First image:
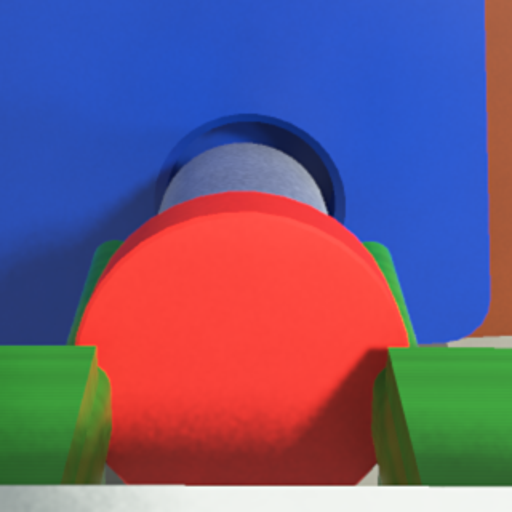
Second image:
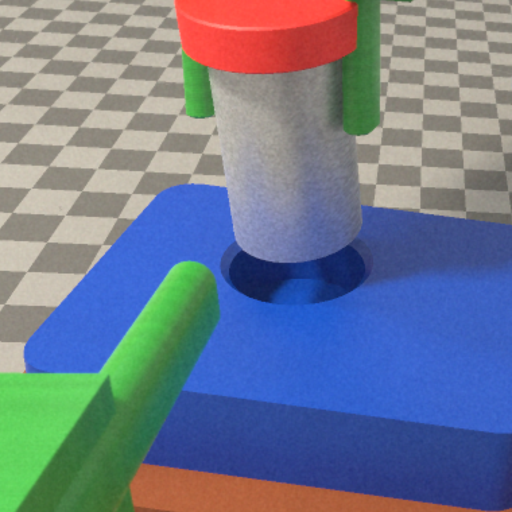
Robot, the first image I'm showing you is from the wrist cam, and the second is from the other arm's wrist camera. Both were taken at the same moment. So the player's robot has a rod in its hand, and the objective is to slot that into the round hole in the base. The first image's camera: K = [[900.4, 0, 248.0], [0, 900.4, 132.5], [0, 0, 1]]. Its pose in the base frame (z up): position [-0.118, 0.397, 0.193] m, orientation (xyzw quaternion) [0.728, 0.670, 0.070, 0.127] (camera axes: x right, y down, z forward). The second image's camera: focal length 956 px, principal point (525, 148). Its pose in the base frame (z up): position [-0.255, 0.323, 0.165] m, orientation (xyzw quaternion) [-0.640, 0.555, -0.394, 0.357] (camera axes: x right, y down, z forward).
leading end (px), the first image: (242, 225)
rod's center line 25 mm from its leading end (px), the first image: (242, 272)
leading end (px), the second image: (299, 224)

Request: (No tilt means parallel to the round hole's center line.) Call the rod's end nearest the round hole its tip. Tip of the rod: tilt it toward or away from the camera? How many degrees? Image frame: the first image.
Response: Toward, 6°

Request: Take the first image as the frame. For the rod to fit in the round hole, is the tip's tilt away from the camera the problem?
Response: Yes
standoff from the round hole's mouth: 11.0 mm
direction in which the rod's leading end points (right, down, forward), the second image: [-0.02, 0.86, 0.50]
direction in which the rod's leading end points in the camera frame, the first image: [0.00, -0.19, 0.98]
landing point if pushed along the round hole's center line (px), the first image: (247, 203)

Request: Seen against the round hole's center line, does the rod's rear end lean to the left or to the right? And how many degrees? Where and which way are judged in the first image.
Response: 3° right

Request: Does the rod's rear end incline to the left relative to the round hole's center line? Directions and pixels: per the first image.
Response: no
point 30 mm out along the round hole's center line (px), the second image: (298, 153)
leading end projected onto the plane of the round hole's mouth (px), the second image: (298, 262)
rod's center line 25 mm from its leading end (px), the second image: (288, 135)
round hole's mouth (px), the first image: (249, 206)
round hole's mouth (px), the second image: (298, 261)

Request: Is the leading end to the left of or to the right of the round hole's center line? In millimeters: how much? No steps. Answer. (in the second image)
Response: 0.2 mm right
